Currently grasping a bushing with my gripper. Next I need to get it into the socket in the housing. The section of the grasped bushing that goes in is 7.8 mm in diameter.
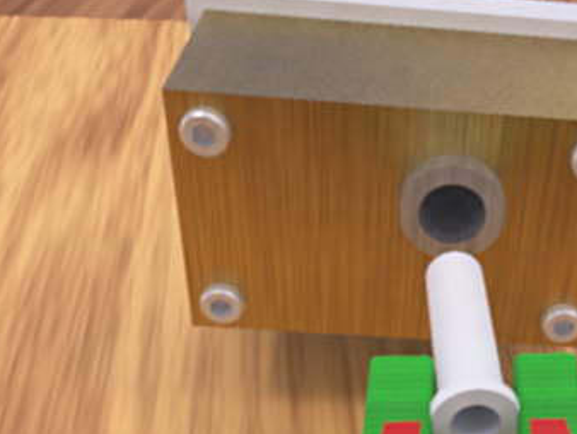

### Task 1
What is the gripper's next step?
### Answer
Swing the bushing's tail end 4 deg left, pivoting on its tip. Move the bushing 3.6 mm towards the camera. Then push it straight in.
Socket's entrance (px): (452, 214)
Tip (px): (454, 276)
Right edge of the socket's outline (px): (486, 213)
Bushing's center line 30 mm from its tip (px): (474, 417)
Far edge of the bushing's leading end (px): (454, 299)
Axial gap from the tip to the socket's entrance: 10.6 mm
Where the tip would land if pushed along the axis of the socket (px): (453, 235)
